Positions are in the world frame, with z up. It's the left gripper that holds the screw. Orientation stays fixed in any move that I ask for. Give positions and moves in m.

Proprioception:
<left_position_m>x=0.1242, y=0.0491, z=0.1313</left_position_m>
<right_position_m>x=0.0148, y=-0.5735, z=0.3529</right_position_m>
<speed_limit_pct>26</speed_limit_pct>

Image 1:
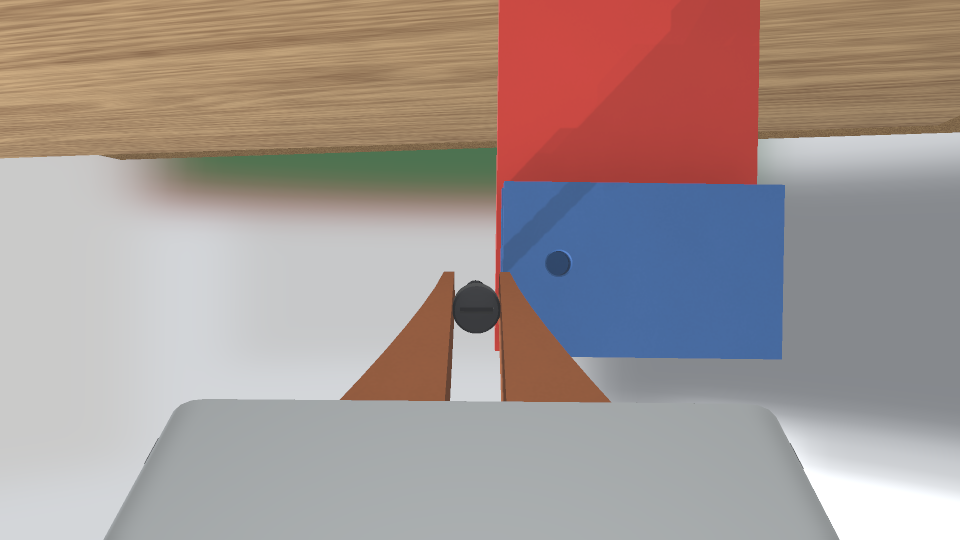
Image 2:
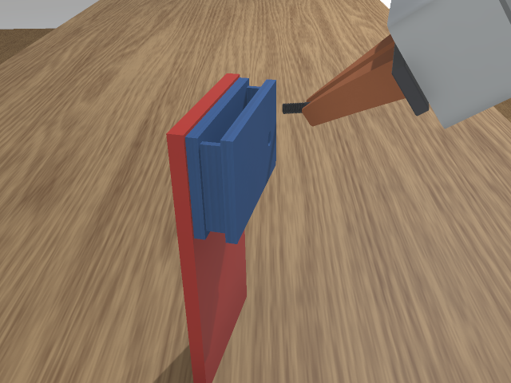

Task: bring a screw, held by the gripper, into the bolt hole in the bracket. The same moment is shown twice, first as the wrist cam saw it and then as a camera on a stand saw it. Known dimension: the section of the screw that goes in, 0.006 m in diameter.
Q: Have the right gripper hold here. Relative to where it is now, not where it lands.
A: x=0.0000, y=0.0000, z=0.0000
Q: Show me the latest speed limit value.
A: 26%
